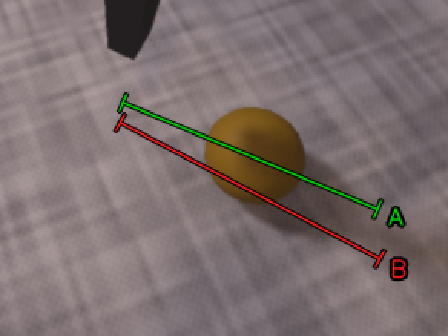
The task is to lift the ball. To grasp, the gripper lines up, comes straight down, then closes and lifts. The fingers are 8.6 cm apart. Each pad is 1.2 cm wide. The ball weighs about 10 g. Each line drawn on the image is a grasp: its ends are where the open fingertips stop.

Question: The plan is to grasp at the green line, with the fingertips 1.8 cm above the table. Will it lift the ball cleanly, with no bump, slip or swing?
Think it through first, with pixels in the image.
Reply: Open fingertips: (122, 102) and (377, 209)
Way in: clear.
The fingers overlap it by 1.4 cm from their tips.
Width at the pads: 3.0 cm
Once gripped, the pads press on it about 10° from head-on.
Weight: about 10 g
Center of mass: (253, 154), 0.2 cm horizontally from the middle of where it's gripped
The pads can hold that.
Answer: Yes
